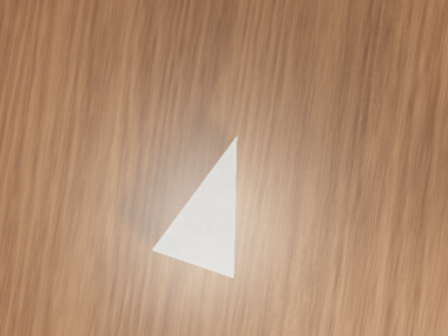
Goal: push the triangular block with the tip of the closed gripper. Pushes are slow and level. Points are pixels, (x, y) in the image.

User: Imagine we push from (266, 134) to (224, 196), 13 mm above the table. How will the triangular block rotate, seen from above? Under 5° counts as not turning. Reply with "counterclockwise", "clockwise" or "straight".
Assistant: counterclockwise
